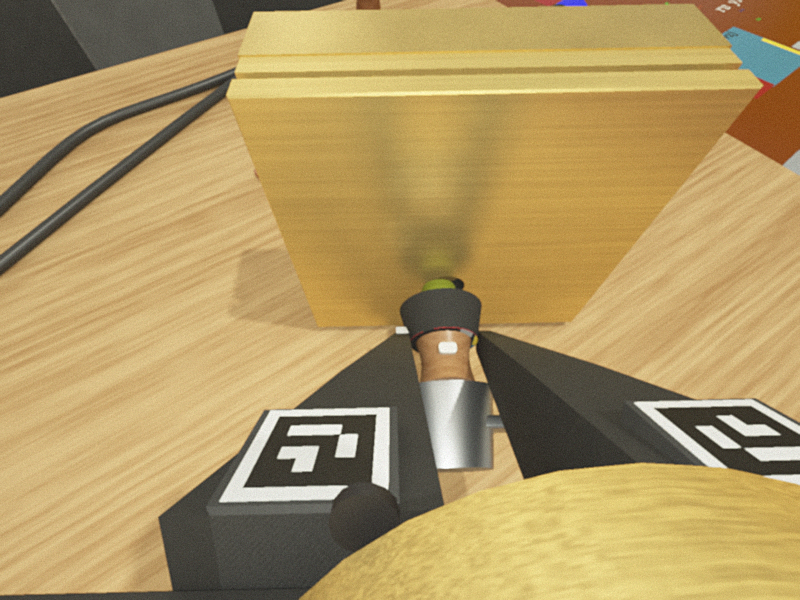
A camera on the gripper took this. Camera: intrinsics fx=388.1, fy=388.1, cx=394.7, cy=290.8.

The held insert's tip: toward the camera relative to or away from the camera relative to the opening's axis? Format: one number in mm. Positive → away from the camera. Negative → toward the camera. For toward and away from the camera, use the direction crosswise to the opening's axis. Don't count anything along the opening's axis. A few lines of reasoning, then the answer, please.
Leading end at (438, 288), opening at (445, 286)
Gap along the axis ≈ 2.4 mm
Pushed straight in, it lands at (437, 282)
Its miss has a component of 5.4 px toward the camera
Scale that way ≈ 1.6 px/mm
Offset = 5.4 / 1.6 = 3.4 mm
Answer: -3.4
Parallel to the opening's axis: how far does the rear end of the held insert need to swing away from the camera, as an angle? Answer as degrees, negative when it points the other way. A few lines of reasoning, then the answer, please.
Leading end at (438, 288)
50 mm back along its center line: (453, 449)
If it were straight, that would be at (452, 449)
The difference has a component of 0.1 px toward the camera
At about 0.7 px/mm, that's 0.1 / 0.7 = 0.1 mm
Its rear end leans asin(0.1 / 50) = 0° that way
Answer: 0
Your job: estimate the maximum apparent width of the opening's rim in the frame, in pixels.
37 px
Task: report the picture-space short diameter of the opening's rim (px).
20 px
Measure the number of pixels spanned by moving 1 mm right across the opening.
3.0
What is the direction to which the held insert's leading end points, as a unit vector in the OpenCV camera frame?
[-0.02, -0.85, 0.53]
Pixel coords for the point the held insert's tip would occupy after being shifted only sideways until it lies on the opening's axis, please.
(446, 292)
